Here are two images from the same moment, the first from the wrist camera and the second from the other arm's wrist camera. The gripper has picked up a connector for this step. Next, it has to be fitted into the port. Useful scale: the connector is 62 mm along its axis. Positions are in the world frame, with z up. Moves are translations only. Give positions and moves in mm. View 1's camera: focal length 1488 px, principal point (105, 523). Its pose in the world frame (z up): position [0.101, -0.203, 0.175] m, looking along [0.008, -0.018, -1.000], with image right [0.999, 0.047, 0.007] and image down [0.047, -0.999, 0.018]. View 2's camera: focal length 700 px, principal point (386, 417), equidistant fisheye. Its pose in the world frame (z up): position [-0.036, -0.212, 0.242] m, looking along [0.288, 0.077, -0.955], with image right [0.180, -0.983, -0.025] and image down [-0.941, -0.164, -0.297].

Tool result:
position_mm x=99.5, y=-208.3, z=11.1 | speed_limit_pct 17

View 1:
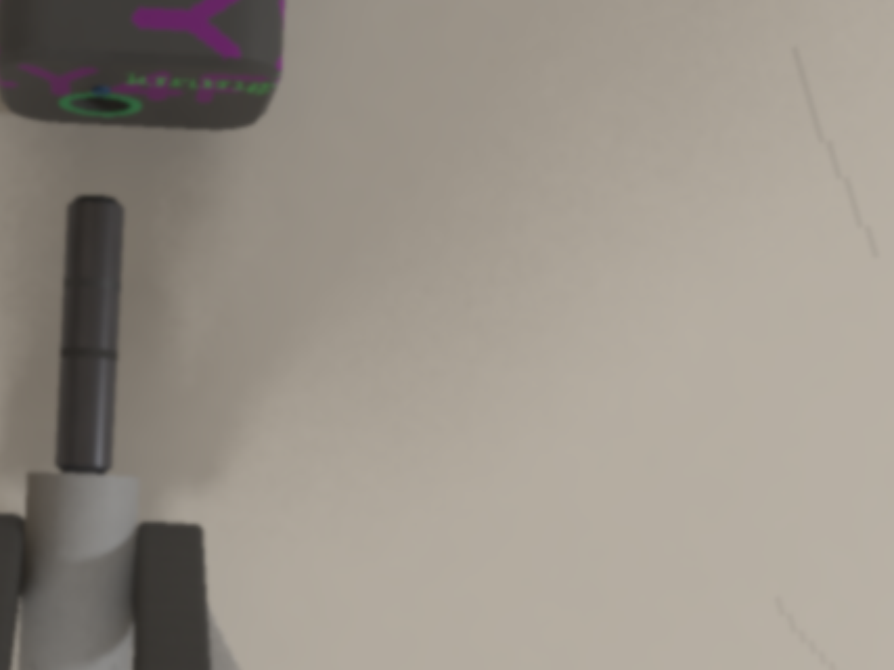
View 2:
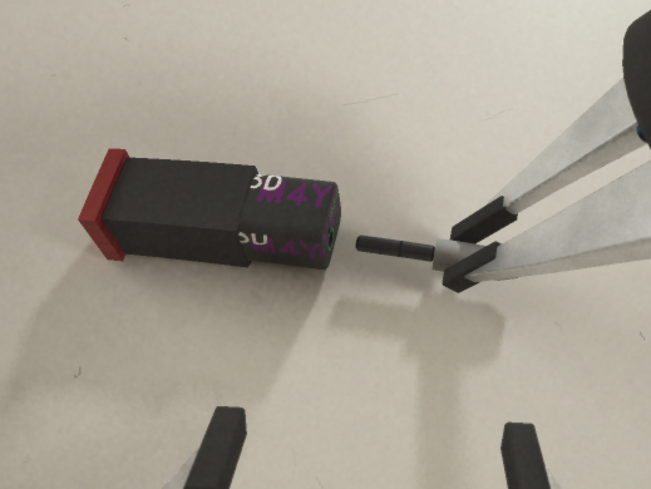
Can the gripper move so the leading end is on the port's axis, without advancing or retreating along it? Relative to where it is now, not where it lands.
x=0.0, y=0.0, z=0.1
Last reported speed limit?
17%
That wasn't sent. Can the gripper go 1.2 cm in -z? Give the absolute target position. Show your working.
Now at x=99.5, y=-208.3, z=11.1
Move by x=0.0, y=0.0, z=-12.0
x: 99.5 + 0.0 = 99.5
y: -208.3 + 0.0 = -208.3
z: 11.1 - 12.0 = -0.9
Answer: x=99.5, y=-208.3, z=-0.9
